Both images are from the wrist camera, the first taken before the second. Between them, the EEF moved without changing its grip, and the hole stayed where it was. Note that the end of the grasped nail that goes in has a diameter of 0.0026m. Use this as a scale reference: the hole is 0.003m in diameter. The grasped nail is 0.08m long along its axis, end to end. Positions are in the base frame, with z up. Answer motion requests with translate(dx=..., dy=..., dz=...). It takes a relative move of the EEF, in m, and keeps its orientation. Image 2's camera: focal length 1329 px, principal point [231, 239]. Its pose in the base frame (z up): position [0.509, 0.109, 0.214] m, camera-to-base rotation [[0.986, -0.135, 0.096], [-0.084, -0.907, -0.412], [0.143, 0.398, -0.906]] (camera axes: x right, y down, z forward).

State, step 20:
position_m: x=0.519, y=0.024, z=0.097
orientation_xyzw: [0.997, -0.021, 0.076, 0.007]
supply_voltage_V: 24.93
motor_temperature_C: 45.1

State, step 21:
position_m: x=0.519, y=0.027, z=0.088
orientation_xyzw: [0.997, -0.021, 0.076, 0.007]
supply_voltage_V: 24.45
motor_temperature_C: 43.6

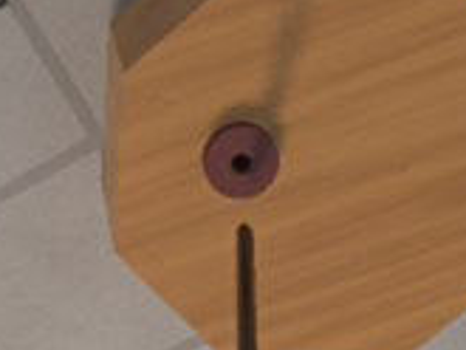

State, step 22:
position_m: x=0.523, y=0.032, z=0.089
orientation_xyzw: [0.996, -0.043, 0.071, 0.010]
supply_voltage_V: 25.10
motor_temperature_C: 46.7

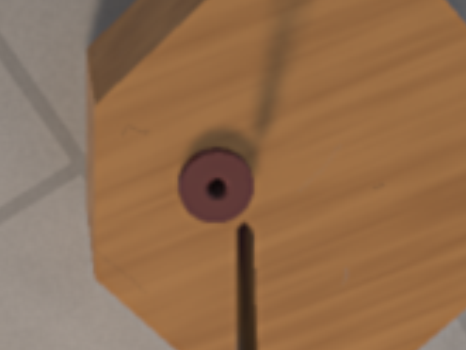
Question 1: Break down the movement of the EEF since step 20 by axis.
x=0.004, y=0.008, z=-0.008
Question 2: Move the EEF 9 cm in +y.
translate(dx=0.000, dy=0.090, dz=0.000)
